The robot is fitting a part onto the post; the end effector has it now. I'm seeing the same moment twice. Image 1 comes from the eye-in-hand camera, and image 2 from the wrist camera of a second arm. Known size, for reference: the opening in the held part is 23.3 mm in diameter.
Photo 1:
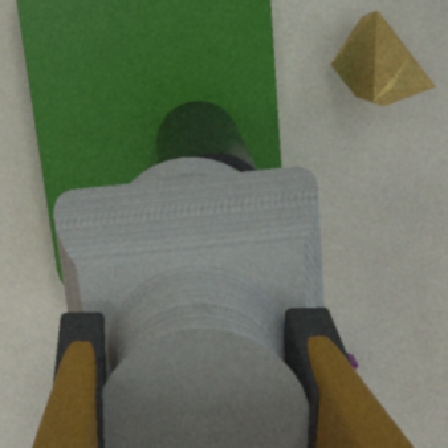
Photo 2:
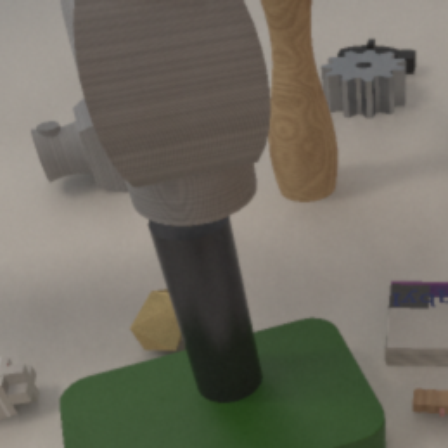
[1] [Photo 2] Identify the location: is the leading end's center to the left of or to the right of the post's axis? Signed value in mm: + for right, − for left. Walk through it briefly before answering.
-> Leading end at (195, 192), post at (188, 218)
Gap along the axis ≈ 10.5 mm
Pushed straight on, it lands at (203, 226)
Its miss has a component of 12.7 px right
Scale that way ≈ 3.58 px/mm
Offset = 12.7 / 3.58 = 3.5 mm
So: 3.5
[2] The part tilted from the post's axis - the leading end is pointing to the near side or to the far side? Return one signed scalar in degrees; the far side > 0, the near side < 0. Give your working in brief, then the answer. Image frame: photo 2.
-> If it were straight, the part would be seen about 63° from end-on
It's seen about 61° from end-on
Its back end leans 63 - 61 = 2° to the near side, so its leading end points to the far side
So: 2
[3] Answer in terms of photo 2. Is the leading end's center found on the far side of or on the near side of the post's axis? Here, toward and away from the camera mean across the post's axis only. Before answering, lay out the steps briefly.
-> Photo 2: leading end at (195, 192), post at (188, 218)
Photo 1: leading end at (190, 236), post at (214, 205)
Let g be the gap along the axis, d the offset away from photo 2's camera, and s the offset to the right in photo 2
s ≈ 3.6 mm
In photo 2 it looks 6.5 mm out along the axis: 0.88 g + 0.48 d = 6.5
In photo 1 it looks -6.4 mm across the axis (right is positive): 0.97 d - 0.23 s = -6.4
Solving: g = 10.5 mm, d = -5.7 mm
So: Near side
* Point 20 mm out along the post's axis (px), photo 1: (221, 233)
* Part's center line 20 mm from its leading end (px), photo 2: (178, 119)
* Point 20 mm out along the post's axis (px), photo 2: (171, 151)
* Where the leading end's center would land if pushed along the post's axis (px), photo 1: (188, 221)
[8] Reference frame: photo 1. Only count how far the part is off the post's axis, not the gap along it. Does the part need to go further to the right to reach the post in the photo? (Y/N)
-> Y
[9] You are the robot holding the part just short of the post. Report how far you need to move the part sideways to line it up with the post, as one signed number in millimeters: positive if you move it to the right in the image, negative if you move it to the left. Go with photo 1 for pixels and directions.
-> +6.2 mm
